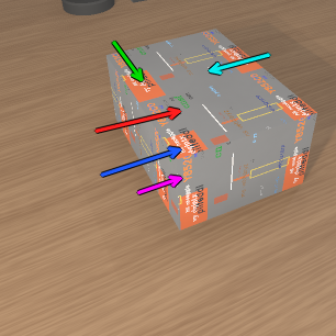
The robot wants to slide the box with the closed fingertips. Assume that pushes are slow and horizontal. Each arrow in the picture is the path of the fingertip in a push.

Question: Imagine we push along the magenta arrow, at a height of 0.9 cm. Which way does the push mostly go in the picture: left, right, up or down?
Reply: right

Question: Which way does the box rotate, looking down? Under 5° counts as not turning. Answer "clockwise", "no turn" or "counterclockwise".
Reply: counterclockwise
